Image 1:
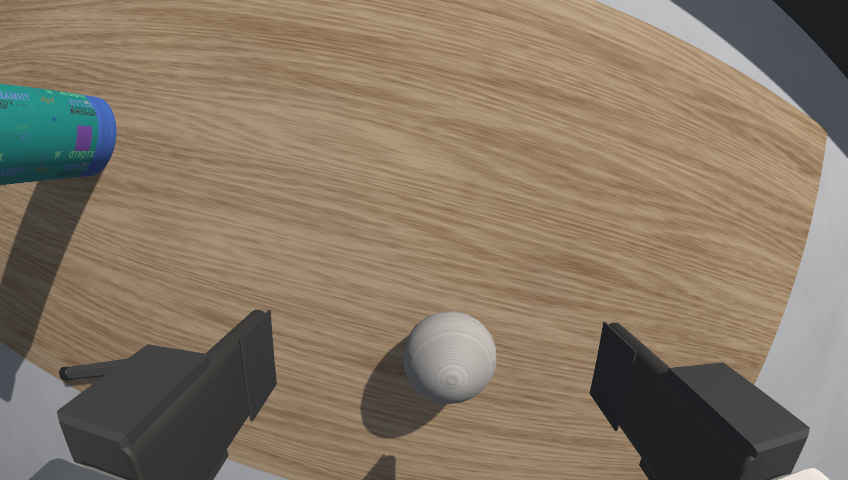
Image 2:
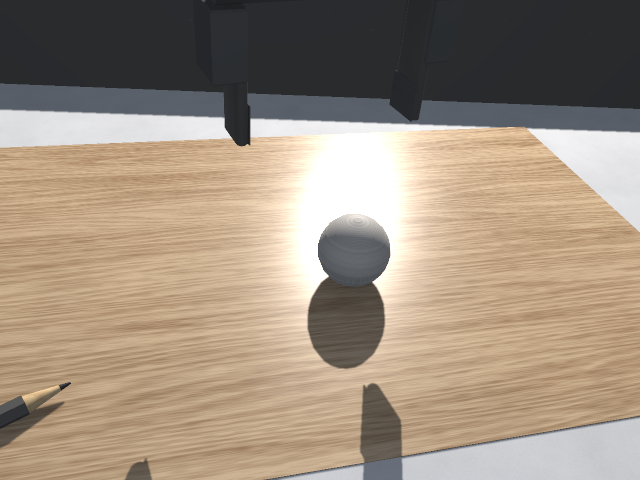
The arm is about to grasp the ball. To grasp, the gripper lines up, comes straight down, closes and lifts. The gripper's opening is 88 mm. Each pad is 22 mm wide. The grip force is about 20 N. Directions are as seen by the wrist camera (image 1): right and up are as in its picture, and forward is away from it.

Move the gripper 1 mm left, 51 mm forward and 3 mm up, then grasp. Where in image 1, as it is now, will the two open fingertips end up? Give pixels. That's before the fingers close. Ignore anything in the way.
[316, 308] and [544, 316]

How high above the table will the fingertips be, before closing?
31 mm

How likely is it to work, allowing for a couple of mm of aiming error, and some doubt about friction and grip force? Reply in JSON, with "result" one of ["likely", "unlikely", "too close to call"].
{"result": "unlikely"}
